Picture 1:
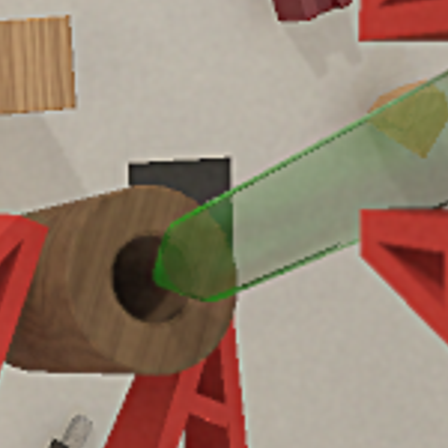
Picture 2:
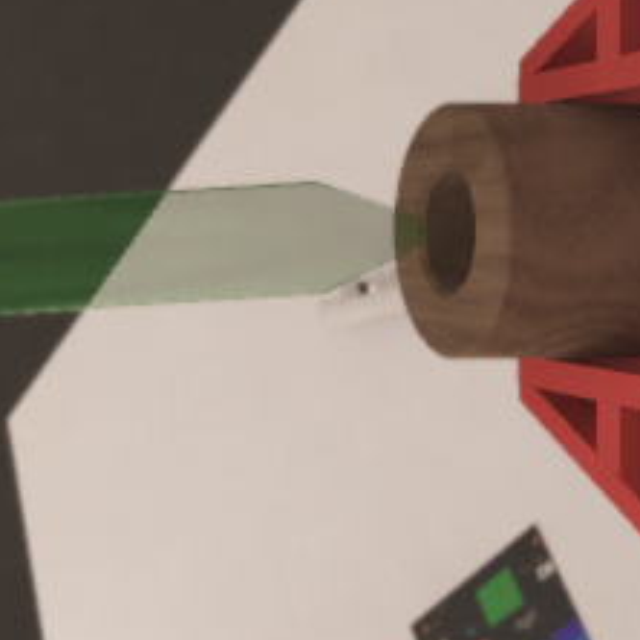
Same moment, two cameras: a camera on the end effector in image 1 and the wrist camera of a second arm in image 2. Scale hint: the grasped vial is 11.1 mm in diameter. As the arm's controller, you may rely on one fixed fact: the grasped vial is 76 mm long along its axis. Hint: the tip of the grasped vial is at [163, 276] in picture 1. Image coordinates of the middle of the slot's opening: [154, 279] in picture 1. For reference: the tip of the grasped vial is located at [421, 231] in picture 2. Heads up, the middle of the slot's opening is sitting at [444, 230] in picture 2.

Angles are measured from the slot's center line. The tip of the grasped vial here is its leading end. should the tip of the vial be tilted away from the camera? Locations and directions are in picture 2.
yes

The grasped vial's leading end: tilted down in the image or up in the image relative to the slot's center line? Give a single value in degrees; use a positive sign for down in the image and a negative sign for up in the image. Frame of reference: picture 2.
-4

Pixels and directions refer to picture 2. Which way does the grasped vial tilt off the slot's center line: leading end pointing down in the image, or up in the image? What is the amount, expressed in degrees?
4° up

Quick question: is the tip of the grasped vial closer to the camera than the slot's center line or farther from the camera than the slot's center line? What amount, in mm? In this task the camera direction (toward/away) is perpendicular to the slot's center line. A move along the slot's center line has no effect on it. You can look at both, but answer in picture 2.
0 mm
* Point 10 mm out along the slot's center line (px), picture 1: [194, 274]
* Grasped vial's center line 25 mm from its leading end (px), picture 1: [269, 225]
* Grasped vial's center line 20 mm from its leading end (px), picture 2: [215, 244]
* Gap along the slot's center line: 2 mm
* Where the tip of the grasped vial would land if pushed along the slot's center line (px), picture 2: [443, 231]
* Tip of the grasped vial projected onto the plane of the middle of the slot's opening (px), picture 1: [154, 277]
